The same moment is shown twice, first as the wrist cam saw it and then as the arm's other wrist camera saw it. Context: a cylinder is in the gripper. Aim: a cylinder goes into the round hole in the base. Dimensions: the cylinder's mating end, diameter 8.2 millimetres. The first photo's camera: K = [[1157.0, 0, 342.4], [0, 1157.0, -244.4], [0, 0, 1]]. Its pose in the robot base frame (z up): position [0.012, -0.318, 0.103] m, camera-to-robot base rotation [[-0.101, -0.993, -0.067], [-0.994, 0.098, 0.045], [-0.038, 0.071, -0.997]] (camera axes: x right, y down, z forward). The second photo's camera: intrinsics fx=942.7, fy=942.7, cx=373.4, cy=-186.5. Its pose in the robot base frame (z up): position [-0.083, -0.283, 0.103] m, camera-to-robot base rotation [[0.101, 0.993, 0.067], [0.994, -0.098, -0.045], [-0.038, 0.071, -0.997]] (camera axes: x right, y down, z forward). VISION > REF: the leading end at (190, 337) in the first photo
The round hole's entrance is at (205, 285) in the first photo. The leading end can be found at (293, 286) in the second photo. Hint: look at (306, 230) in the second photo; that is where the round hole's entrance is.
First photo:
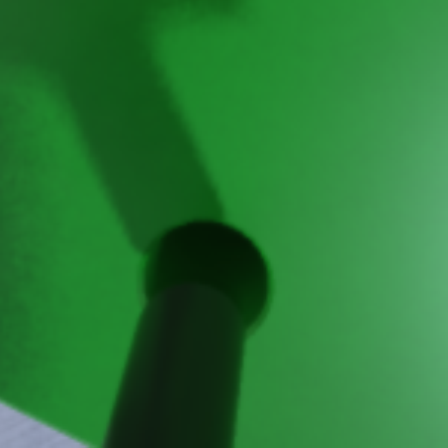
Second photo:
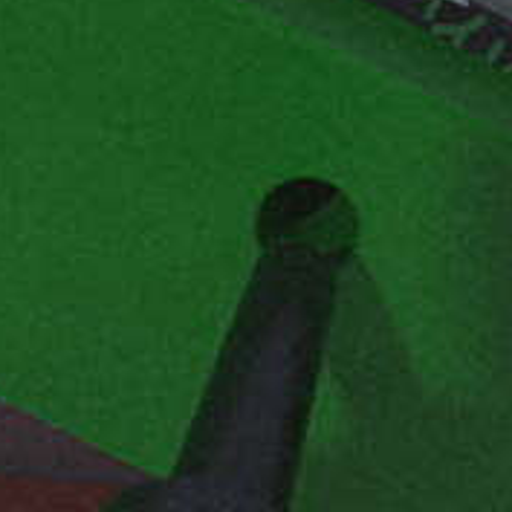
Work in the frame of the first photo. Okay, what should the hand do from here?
Tilt the cylinder's rear end 3° to the left, pivoting on its leading end. Then push it straight in.
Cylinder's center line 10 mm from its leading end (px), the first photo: (173, 423)
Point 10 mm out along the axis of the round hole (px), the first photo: (183, 357)
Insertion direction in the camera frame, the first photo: [0.04, -0.07, 1.00]
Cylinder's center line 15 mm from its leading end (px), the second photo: (257, 402)
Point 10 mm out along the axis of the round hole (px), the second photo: (294, 288)
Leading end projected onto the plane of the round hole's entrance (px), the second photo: (304, 237)
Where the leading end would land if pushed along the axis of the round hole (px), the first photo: (208, 277)

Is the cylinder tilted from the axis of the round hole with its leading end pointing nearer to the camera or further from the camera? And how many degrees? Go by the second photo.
1° nearer

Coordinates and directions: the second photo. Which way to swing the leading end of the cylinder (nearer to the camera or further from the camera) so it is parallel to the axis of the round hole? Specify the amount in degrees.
1° further

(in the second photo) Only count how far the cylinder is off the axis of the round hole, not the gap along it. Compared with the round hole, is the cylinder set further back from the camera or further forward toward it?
Further back

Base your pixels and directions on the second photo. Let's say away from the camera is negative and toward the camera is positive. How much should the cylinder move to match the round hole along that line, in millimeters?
+0.7 mm
